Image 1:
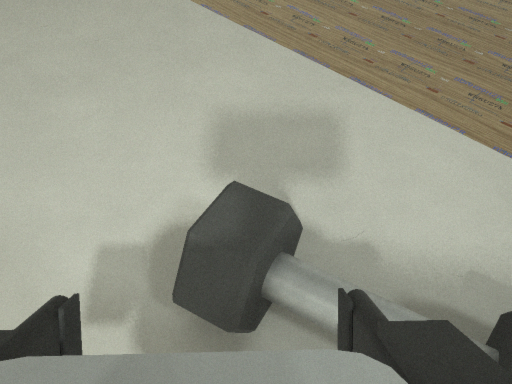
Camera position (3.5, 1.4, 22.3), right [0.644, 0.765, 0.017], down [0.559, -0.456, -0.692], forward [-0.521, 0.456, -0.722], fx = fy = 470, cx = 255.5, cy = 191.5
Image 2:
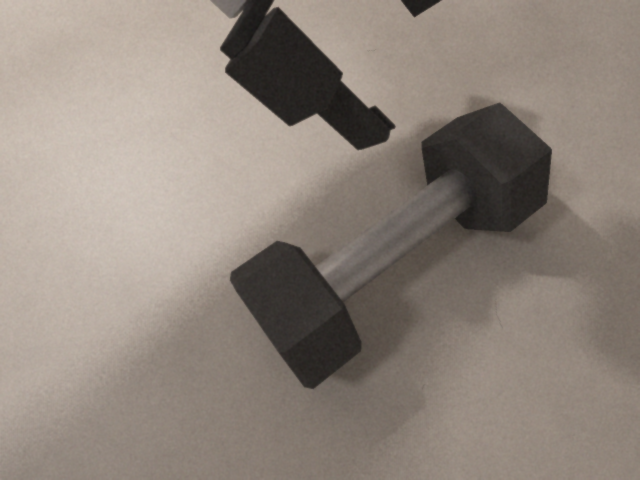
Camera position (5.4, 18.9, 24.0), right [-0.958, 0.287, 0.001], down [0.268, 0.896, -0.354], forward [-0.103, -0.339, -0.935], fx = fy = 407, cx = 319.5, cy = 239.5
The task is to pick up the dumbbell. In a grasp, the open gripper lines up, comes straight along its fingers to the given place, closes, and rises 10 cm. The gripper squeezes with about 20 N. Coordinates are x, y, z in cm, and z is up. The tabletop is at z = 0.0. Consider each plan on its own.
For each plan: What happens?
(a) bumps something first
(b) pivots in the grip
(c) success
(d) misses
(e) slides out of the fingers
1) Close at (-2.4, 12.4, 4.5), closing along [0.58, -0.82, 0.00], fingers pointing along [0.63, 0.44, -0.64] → e
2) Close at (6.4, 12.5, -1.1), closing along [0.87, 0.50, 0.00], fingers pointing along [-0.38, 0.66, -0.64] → a
